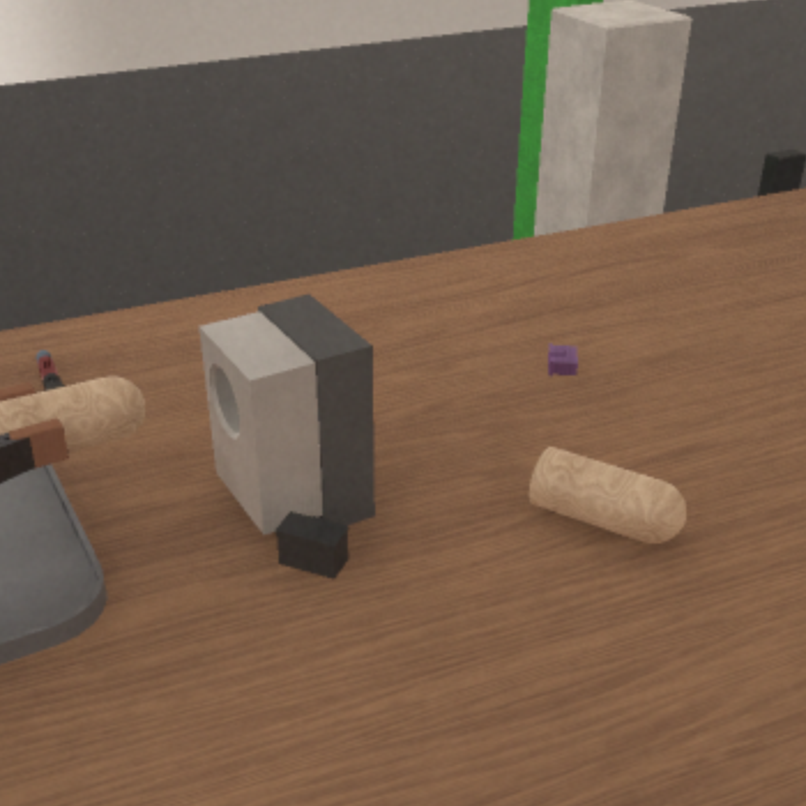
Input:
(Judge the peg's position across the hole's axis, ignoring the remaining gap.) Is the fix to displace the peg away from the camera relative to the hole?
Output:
No
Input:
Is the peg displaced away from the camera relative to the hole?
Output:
Yes
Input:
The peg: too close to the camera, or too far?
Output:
Too far
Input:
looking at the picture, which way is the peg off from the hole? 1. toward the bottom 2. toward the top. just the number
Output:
2
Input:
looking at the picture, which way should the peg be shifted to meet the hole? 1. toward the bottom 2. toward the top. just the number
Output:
1
